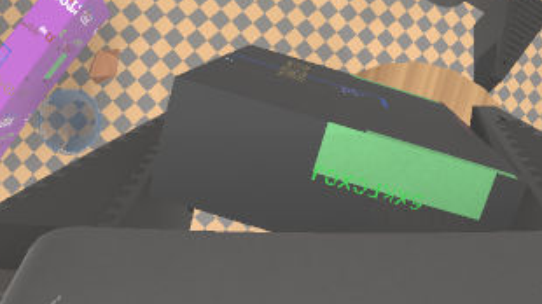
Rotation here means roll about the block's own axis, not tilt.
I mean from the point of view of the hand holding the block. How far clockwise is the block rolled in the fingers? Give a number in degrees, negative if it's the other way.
17
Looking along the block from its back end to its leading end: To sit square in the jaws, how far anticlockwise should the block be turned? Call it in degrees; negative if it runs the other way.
17
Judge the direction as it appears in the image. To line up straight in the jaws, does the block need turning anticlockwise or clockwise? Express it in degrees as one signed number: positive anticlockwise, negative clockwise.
17
